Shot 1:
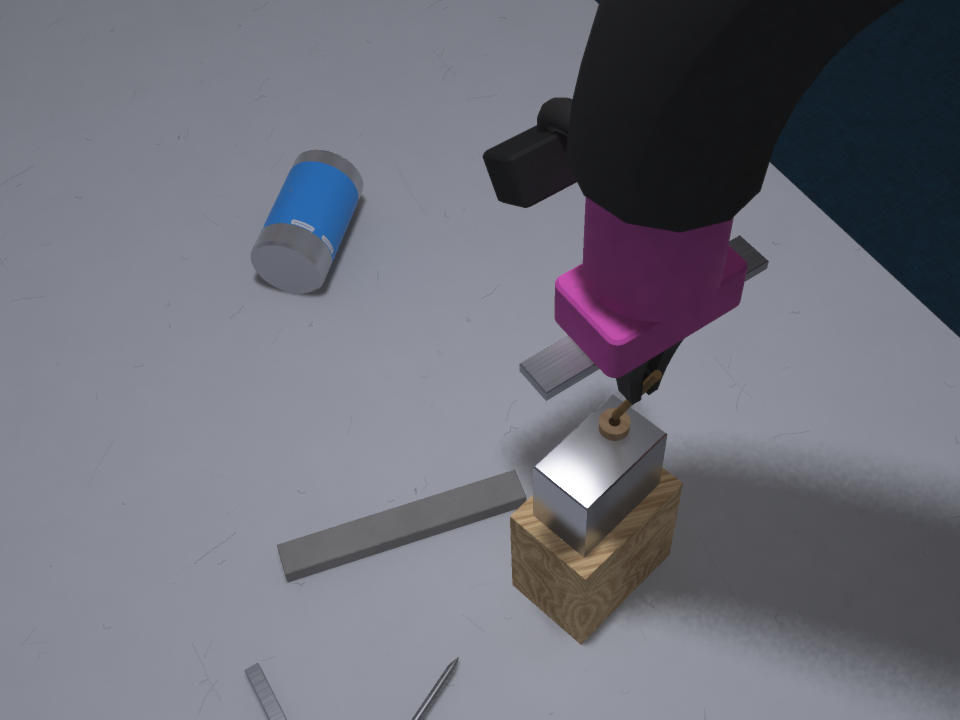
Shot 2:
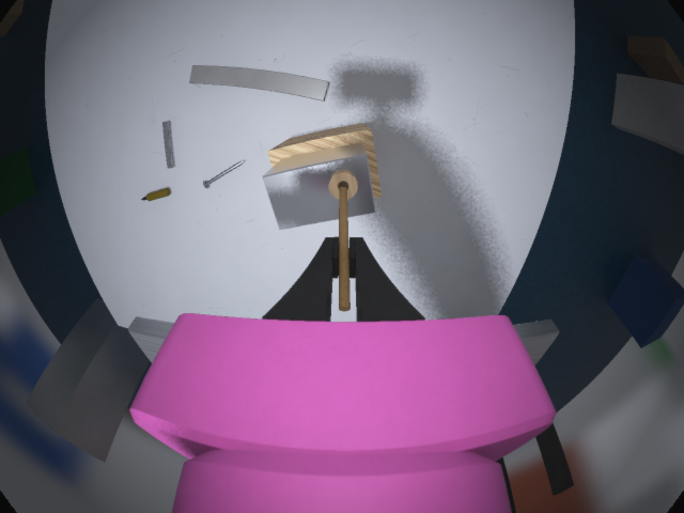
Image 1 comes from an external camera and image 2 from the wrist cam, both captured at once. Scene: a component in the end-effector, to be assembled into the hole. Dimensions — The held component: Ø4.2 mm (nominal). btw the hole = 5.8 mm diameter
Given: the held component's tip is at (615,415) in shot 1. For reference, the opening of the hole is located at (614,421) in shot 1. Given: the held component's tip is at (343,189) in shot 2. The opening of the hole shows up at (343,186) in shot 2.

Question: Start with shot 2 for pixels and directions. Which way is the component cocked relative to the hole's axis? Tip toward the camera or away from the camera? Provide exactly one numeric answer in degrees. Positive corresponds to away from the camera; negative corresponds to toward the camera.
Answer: -21
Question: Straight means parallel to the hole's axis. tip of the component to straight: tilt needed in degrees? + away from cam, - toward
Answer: +21°
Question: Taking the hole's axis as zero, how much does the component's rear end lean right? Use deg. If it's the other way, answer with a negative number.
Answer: 1
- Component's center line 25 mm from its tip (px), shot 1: (630,400)
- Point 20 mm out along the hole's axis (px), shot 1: (616,398)
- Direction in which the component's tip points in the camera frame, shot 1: [-0.18, 0.32, 0.93]
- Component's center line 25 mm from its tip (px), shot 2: (343,225)
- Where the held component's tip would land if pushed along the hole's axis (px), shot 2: (343,186)
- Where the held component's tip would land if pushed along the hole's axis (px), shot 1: (614,421)
